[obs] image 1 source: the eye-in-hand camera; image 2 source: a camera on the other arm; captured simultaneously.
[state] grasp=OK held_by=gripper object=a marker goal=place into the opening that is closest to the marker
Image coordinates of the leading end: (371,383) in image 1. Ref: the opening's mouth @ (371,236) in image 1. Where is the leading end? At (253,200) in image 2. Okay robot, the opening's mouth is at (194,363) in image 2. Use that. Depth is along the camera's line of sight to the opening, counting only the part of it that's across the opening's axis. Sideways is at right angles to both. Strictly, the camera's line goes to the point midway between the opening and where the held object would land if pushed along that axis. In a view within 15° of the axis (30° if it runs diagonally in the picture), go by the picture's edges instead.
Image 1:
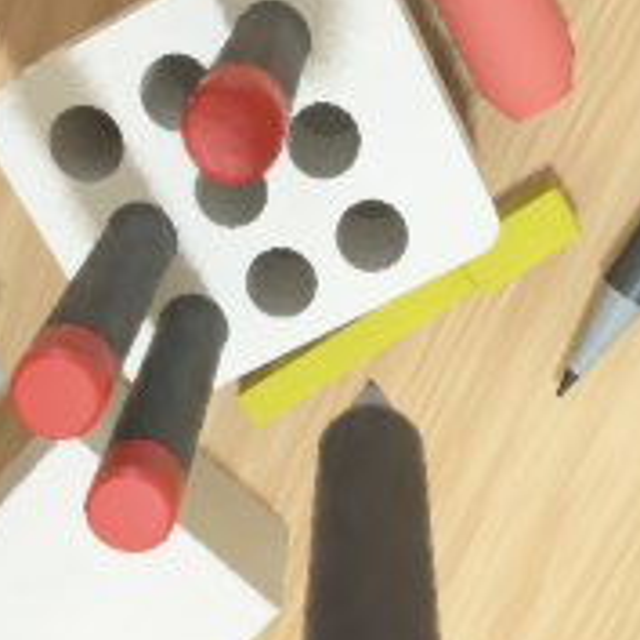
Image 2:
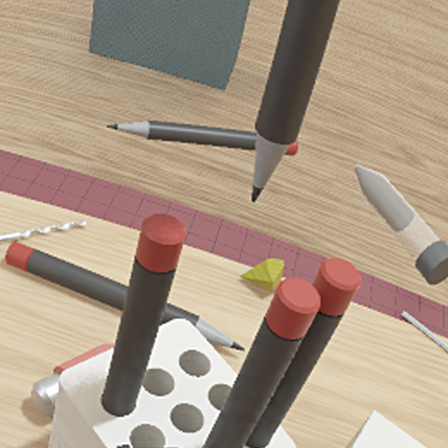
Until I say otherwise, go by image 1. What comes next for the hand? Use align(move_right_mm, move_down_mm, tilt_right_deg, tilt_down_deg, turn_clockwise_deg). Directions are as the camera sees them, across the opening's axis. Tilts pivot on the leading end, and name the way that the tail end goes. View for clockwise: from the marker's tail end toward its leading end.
align(0.1, 0.1, 0, 0, 0)
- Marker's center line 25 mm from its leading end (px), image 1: (371,453)
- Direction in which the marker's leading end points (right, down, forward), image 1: [0.00, -0.45, 0.89]
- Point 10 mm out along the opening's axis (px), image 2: (201,346)
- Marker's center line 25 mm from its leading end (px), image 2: (275,133)
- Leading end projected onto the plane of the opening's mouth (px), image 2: (194,363)
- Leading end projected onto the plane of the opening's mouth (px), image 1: (371,235)
